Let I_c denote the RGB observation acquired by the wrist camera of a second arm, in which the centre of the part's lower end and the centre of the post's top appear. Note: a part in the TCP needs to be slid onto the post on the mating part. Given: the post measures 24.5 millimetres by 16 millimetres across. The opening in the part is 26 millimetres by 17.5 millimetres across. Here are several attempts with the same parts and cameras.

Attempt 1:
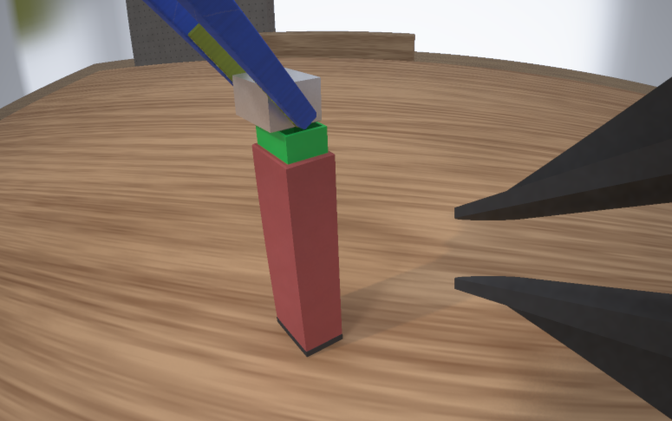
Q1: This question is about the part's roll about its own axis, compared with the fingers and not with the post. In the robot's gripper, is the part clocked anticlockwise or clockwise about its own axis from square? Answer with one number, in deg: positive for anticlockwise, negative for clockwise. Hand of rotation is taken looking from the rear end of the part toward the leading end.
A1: 0
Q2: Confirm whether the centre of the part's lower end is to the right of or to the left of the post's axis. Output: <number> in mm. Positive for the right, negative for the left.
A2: -4.3
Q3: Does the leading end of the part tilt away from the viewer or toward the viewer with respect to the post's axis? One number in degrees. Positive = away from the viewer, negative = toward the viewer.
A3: -1
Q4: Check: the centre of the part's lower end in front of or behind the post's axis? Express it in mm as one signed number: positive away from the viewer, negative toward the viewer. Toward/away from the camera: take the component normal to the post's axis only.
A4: 2.4
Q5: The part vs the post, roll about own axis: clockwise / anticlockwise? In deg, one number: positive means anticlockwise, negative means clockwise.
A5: 1

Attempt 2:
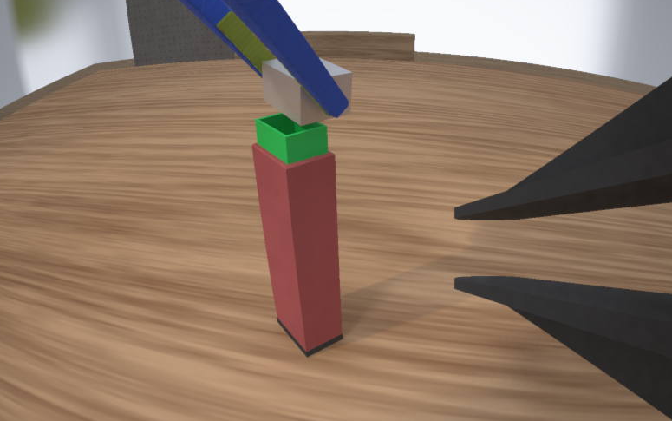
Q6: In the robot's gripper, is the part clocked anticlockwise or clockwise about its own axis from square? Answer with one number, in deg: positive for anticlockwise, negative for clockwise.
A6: 0
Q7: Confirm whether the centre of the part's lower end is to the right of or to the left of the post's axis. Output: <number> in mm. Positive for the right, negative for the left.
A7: 5.9
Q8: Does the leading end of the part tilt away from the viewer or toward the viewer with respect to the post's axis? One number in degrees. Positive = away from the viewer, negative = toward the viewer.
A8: 5
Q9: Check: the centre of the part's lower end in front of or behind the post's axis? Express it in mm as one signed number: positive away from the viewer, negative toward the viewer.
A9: 4.2
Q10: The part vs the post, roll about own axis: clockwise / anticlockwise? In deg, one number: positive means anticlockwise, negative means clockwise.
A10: 0

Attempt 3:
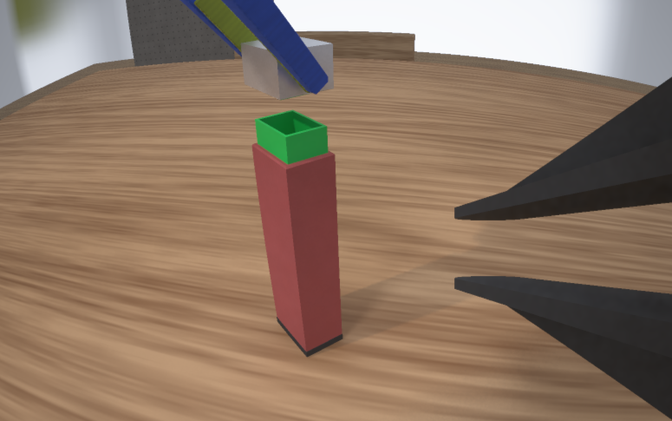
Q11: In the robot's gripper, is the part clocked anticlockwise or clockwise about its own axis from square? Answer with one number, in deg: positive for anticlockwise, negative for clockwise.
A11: 0
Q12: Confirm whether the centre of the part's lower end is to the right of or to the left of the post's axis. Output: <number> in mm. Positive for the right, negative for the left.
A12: 0.0
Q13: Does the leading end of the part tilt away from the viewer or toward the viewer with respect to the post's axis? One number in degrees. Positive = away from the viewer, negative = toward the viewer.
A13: 0
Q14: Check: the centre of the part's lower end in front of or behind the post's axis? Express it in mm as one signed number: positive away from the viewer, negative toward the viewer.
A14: 0.0
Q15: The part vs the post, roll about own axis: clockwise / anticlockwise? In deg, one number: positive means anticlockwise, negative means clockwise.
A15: 0

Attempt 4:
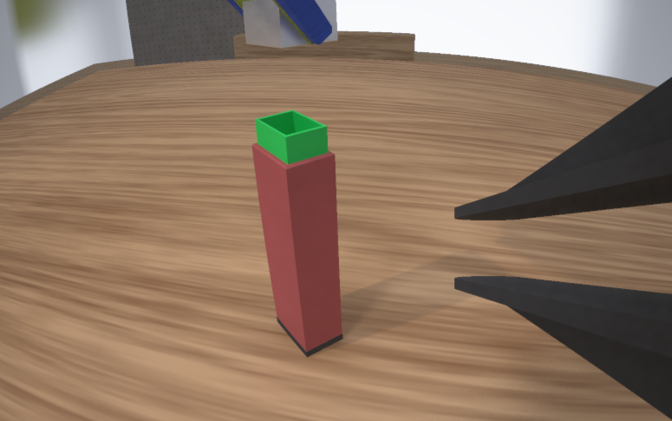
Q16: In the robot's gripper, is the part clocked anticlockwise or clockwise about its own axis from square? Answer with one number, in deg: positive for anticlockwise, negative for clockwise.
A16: 0
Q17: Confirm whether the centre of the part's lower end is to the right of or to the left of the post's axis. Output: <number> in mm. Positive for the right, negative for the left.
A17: 1.8
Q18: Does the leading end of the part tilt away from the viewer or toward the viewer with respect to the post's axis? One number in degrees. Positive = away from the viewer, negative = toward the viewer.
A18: -3
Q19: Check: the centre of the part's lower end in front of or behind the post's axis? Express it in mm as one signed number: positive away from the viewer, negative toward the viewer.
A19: 0.7
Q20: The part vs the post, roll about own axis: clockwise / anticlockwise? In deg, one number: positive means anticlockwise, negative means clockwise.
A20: 0
